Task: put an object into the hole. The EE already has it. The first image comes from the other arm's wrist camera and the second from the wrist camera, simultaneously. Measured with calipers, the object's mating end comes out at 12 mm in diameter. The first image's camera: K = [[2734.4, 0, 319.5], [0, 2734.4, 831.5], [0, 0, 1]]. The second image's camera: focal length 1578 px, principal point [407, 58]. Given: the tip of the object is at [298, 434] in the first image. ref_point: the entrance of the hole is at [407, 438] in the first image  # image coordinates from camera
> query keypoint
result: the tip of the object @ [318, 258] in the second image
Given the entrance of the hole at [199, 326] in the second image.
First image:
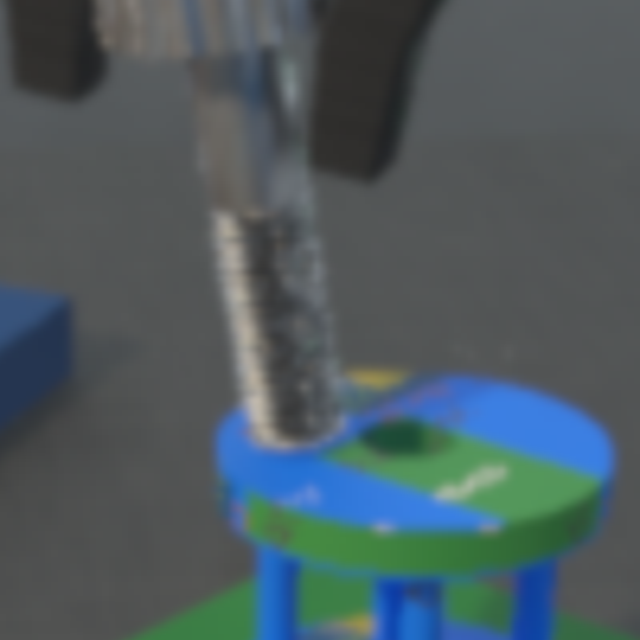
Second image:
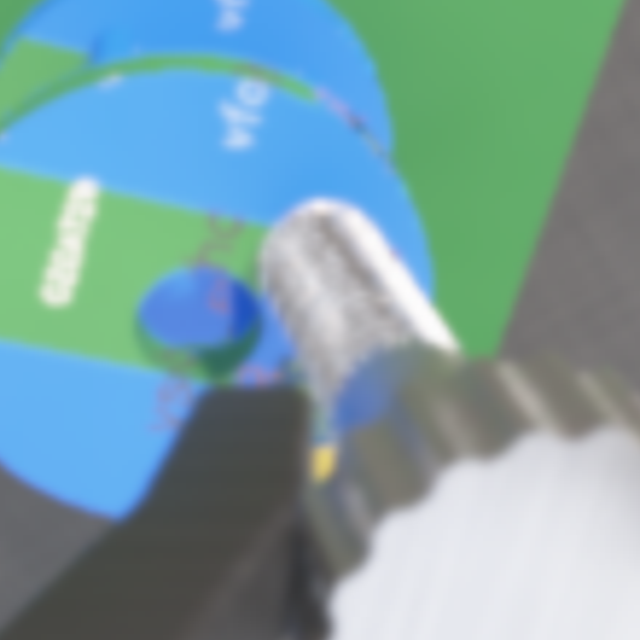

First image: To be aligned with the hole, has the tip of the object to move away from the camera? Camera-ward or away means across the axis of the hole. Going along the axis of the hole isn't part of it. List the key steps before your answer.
The first image: leading end at [298, 434], hole at [407, 438]
The second image: leading end at [318, 258], hole at [199, 326]
Let g be the gap along the axis, d the offset away from the first image's camera, and s the offset to the right in the first image
s ≈ -13.4 mm
In the first image it looks -0.1 mm out along the axis: 0.92 g + 0.38 d + 0.01 s = -0.1
In the second image it looks -6.2 mm out along the axis: 0.49 g + 0.8 d + 0.34 s = -6.2
Solving: g = 1.2 mm, d = -2.8 mm
=> yes
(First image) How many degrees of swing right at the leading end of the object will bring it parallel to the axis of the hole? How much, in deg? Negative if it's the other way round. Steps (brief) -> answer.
Leading end at [298, 434]
50 mm back along its center line: [230, 21]
If it were straight, that would be at [307, 17]
The difference has a component of 76.8 px left
At about 8.94 px/mm, that's 76.8 / 8.94 = 8.6 mm
Its back end leans asin(8.6 / 50) = 10° that way, so its leading end points right
=> -10
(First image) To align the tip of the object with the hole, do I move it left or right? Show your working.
Leading end at [298, 434], hole at [407, 438]
Gap along the axis ≈ 1.1 mm
Pushed straight in, it lands at [298, 443]
Its miss has a component of 109.7 px left
Scale that way ≈ 8.21 px/mm
Offset = 109.7 / 8.21 = 13.4 mm
=> right
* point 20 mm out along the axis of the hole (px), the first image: [414, 280]
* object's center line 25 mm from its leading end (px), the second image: [389, 377]
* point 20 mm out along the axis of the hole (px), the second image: [199, 443]
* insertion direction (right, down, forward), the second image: [-0.12, -0.34, 0.93]
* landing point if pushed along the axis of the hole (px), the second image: [318, 253]
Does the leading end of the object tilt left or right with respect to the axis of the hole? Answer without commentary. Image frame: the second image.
left
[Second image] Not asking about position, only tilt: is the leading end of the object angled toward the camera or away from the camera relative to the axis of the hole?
away
